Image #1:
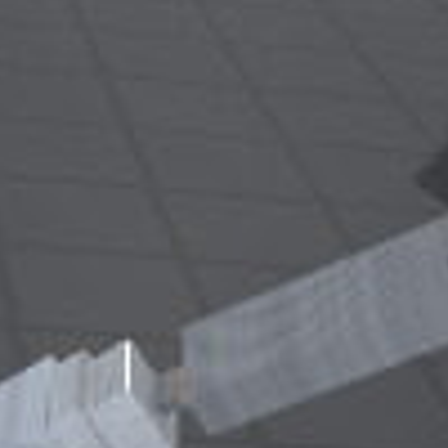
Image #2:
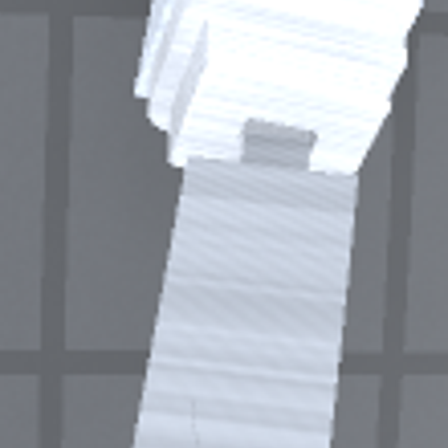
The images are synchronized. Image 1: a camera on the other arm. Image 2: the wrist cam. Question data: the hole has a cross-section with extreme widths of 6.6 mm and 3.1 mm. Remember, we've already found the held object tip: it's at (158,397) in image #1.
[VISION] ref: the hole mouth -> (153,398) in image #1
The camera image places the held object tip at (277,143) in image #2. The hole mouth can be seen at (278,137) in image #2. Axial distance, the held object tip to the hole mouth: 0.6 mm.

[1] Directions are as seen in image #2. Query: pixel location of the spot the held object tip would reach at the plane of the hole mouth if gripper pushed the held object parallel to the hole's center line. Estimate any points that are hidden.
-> (277,138)

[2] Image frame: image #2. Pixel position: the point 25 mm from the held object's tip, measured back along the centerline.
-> (241,396)

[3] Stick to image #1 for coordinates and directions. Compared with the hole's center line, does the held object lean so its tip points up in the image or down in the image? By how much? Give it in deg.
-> Up, 8°

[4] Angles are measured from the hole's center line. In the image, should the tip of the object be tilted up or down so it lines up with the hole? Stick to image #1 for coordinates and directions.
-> down

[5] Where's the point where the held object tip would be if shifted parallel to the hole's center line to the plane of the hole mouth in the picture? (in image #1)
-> (154,399)

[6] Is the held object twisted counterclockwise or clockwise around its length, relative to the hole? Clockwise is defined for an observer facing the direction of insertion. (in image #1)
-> Counterclockwise

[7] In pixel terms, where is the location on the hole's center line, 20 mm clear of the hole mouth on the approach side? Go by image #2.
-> (285,324)

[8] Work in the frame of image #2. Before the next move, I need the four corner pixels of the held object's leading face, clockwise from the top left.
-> (244,130), (312,138), (310,155), (243,147)

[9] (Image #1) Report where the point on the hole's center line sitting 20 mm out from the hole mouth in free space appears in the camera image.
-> (288,318)

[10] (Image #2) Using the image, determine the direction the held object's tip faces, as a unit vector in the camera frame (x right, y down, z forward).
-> [0.16, -0.83, 0.53]

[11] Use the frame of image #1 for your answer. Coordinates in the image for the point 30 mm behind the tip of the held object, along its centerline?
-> (377,307)

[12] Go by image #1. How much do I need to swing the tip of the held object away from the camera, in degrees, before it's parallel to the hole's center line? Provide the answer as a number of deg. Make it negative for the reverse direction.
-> -3

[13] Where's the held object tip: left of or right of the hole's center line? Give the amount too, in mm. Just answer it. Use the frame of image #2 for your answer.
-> 0.0 mm

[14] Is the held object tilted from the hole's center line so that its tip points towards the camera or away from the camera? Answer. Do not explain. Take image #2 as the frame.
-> Towards

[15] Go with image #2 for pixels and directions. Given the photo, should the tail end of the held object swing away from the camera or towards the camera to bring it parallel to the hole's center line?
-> Towards
